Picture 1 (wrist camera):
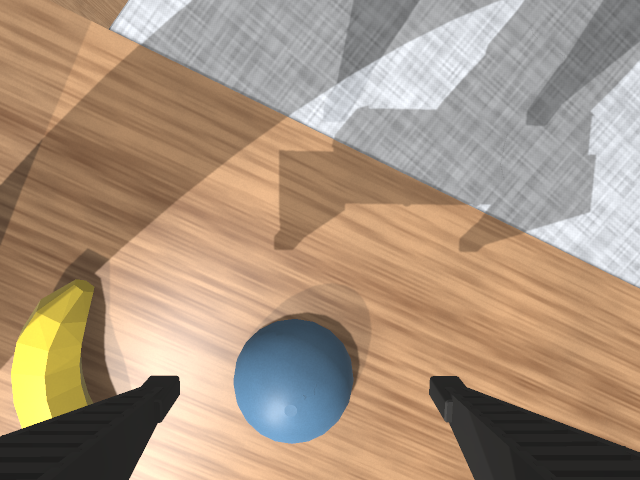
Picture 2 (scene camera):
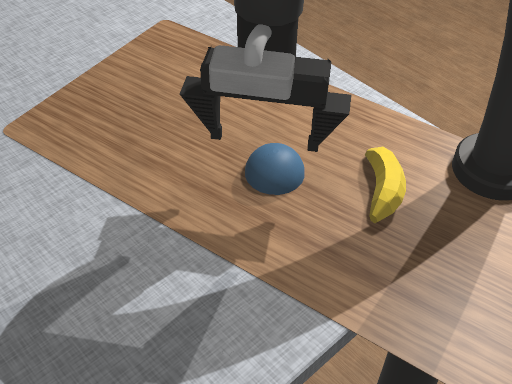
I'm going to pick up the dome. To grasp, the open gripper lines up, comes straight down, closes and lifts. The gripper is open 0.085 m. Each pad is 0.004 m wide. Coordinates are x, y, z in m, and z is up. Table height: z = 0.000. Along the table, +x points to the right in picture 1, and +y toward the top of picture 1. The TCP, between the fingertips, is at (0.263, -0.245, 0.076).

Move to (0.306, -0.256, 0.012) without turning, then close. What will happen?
A finger hits the dome on the way in.

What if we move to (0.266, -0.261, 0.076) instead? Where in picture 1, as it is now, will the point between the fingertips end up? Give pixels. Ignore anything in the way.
(313, 427)

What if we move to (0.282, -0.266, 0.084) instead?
(362, 458)

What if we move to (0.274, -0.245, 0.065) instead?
(333, 370)
